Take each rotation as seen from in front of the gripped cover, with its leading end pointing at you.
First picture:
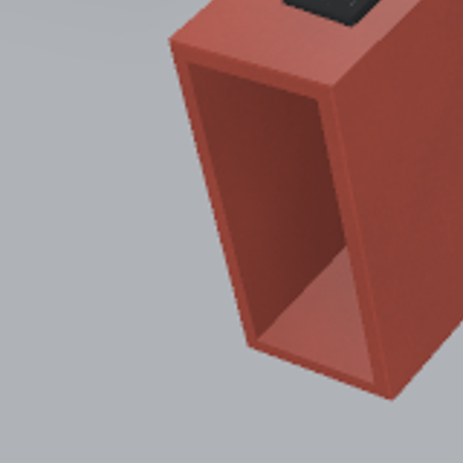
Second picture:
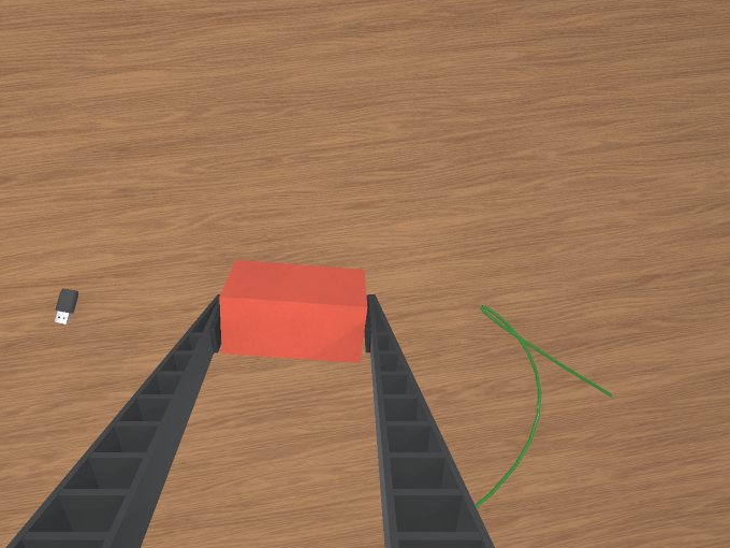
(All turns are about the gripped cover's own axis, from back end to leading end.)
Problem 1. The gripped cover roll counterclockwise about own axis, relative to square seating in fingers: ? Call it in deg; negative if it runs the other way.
+5
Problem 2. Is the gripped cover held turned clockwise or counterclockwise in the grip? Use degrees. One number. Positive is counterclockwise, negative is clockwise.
+5
